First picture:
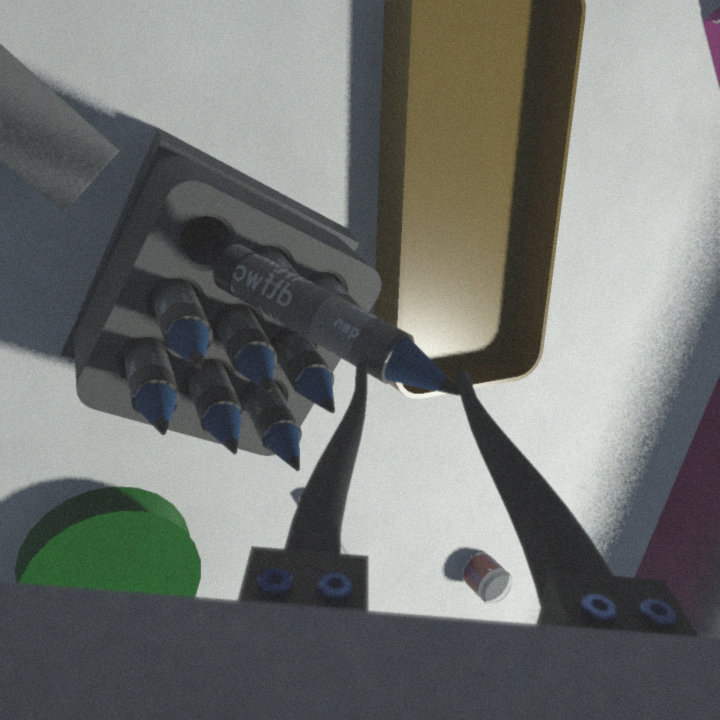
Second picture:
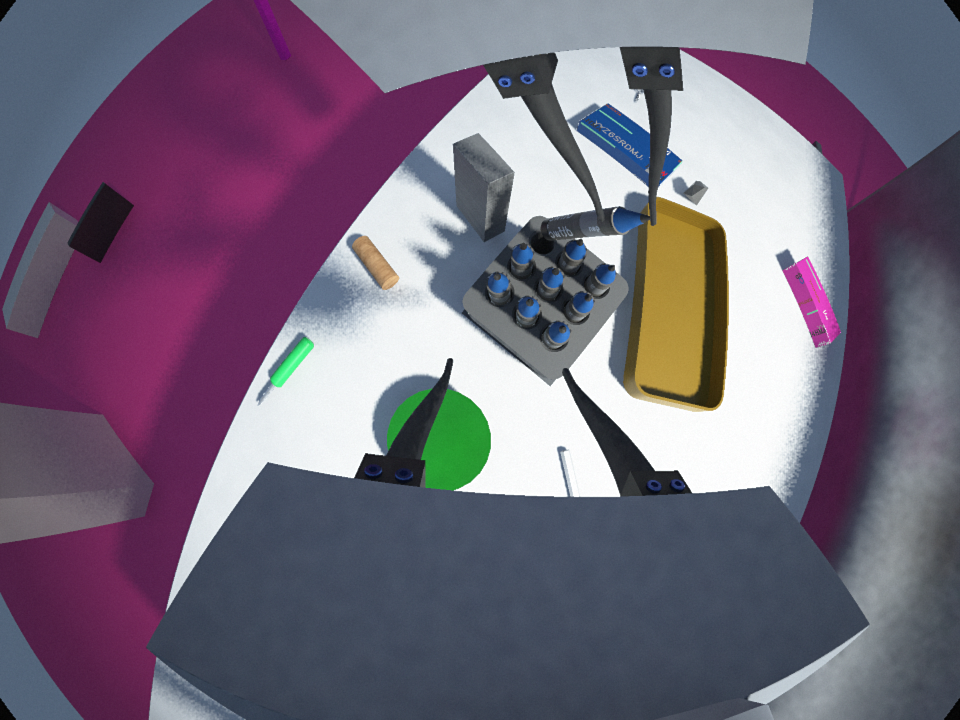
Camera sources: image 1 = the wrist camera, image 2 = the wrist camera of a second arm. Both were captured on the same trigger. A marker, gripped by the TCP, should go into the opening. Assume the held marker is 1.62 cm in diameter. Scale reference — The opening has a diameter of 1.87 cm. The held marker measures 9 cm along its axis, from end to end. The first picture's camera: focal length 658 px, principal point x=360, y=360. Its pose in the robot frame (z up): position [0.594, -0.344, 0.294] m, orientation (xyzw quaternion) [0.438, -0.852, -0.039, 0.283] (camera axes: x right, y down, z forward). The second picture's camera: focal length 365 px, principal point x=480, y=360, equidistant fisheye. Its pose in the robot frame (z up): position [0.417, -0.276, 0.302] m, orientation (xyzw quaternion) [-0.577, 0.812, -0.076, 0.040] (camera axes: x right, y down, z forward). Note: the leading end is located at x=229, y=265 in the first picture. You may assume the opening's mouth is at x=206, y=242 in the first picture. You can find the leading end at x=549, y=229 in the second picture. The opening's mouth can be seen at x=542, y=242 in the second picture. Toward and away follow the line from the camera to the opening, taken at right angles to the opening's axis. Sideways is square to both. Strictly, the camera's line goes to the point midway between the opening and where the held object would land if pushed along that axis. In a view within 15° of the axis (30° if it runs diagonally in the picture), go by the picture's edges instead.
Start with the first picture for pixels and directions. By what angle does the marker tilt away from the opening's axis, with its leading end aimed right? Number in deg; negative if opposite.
-24
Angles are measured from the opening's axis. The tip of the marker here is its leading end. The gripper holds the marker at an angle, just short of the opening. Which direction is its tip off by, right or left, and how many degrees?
Left, 24 degrees
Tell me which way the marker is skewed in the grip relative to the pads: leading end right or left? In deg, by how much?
Left, 55 degrees
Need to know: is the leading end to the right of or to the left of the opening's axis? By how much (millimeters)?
Right, 3 mm
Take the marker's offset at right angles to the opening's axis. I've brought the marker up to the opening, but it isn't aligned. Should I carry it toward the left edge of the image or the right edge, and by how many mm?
The left edge, 3 mm
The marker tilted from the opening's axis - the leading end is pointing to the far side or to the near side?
Near side
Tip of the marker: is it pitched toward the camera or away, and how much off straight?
Toward, 24°
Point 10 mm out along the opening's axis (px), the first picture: x=212, y=251
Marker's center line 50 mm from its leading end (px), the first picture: x=346, y=330
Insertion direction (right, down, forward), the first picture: [-0.37, -0.46, 0.81]
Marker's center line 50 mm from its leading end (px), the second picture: x=597, y=223
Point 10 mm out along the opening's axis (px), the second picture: x=543, y=237
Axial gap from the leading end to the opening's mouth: 26 mm
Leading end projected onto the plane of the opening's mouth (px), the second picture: x=546, y=242
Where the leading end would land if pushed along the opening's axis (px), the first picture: x=214, y=240
